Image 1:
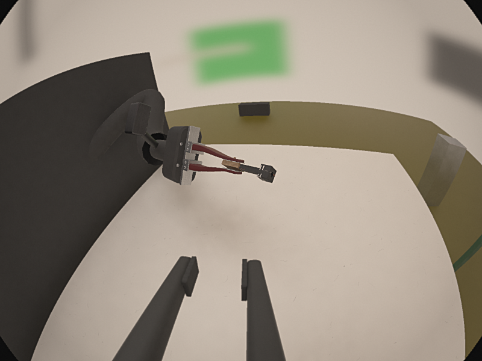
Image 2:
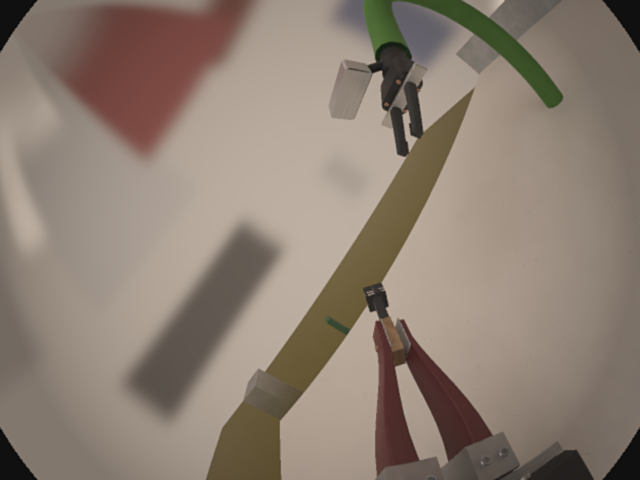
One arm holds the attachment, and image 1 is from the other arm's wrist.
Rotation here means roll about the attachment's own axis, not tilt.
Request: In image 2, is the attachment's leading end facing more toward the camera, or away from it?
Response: Away
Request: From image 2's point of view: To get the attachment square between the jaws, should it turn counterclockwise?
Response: No
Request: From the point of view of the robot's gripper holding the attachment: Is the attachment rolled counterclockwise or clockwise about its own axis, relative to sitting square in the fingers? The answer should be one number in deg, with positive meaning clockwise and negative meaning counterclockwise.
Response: -19
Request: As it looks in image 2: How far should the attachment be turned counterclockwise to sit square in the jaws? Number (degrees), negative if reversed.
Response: -19
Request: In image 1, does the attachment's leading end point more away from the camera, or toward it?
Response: Toward
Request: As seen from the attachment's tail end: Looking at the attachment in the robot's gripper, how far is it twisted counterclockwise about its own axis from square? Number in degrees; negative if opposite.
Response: 19
